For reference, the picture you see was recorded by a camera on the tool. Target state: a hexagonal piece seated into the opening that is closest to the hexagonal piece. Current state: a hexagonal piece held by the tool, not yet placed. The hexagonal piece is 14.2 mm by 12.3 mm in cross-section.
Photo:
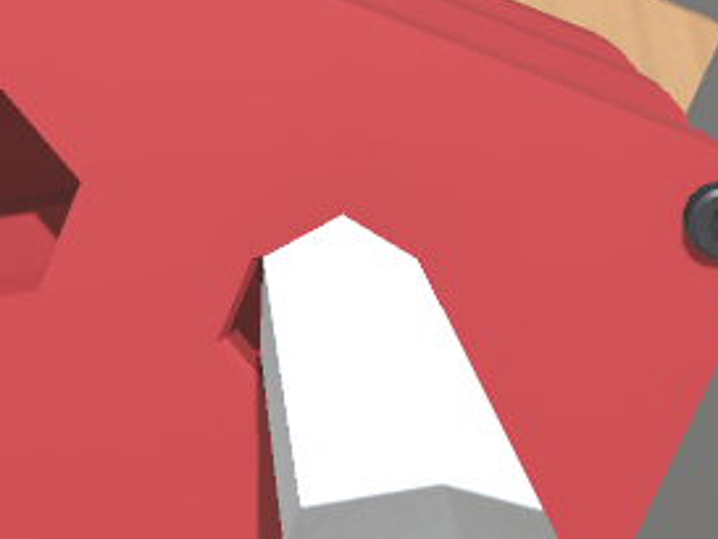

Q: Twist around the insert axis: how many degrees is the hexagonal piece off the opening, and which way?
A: 20°, counterclockwise
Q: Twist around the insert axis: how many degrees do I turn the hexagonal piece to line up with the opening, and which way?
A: 20°, clockwise
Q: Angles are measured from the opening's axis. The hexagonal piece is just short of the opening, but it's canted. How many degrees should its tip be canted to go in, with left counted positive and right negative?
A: -3°
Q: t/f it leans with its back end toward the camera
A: true
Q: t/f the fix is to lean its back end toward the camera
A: false
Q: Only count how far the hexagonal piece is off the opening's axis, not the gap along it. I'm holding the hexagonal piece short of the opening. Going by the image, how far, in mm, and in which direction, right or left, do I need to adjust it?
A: 2.5 mm, left
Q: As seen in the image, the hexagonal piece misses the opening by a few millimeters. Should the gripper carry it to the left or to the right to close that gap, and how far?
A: To the left, 2.5 mm
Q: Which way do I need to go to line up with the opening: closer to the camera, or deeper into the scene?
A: Deeper into the scene.
